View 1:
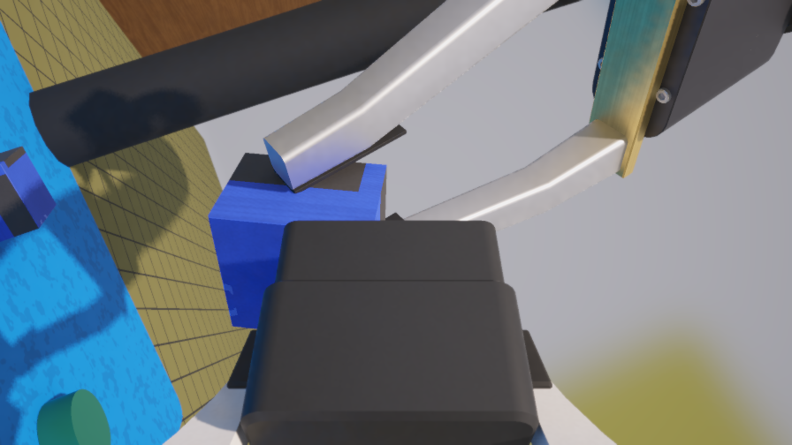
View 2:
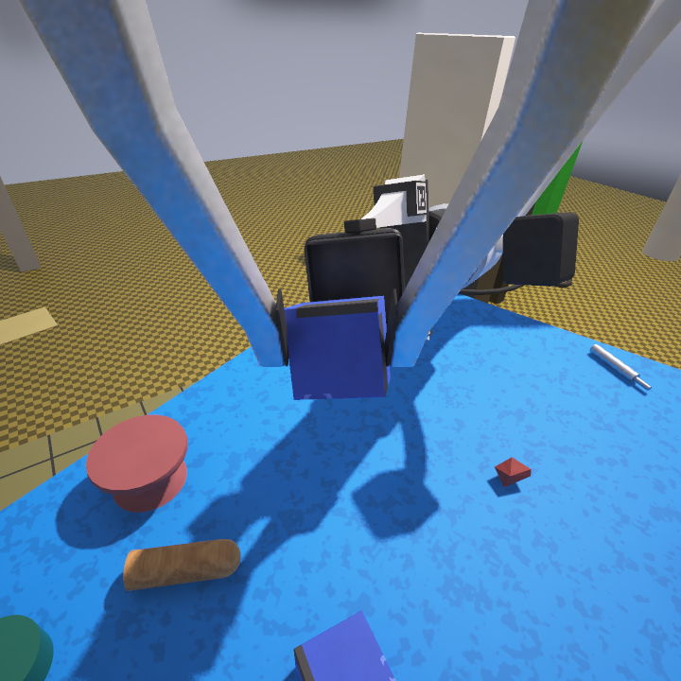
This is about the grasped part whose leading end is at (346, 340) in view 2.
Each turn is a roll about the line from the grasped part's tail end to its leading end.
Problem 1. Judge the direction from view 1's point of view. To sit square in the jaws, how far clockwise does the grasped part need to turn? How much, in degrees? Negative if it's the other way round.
-6
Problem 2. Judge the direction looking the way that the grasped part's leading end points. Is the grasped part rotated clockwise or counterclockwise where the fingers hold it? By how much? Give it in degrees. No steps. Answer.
6° counterclockwise
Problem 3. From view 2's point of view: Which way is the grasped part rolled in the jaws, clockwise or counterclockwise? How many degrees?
6° counterclockwise
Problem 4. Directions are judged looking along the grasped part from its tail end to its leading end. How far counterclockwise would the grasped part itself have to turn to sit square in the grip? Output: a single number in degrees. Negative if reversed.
-6
